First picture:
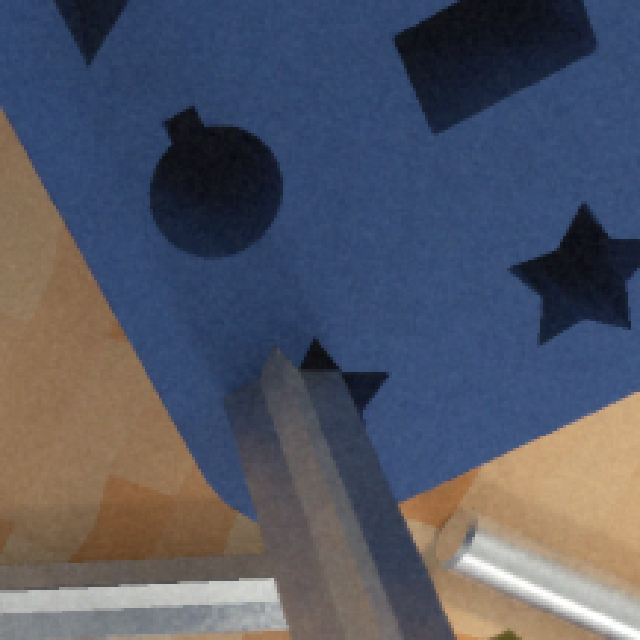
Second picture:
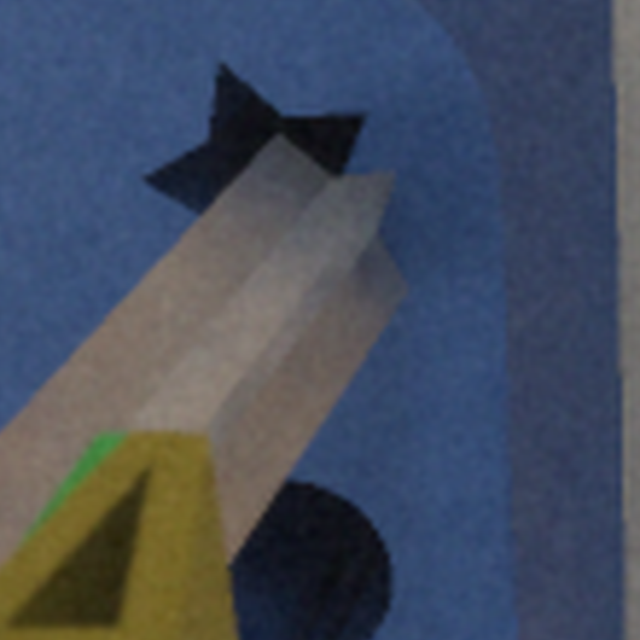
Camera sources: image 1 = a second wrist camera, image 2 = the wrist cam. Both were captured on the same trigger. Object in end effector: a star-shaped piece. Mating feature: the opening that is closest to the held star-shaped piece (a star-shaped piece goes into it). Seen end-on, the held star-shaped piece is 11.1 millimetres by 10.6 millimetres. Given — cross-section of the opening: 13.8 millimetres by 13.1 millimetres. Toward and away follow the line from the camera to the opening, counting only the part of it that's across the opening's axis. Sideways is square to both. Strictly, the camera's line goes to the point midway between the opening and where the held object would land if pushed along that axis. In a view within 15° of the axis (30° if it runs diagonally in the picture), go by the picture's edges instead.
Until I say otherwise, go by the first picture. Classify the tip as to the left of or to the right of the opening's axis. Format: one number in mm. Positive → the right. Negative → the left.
-3
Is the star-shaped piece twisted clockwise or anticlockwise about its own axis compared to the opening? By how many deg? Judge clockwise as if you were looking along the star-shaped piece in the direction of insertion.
Anticlockwise, 2°
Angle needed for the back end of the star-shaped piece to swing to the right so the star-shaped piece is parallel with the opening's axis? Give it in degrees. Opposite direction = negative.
0
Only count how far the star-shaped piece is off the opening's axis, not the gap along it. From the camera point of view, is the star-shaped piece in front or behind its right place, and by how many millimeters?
In front, 2 mm
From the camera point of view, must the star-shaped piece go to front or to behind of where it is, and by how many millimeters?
To behind, 2 mm
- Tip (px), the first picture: [283, 400]
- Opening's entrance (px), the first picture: [321, 407]
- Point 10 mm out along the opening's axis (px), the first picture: [339, 453]
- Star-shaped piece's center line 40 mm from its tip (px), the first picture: [362, 623]
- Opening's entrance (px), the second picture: [267, 184]
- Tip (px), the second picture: [320, 231]
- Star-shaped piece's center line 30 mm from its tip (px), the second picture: [187, 399]
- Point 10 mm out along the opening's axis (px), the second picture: [225, 233]
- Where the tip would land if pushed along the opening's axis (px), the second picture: [321, 230]
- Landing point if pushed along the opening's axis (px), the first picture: [282, 399]
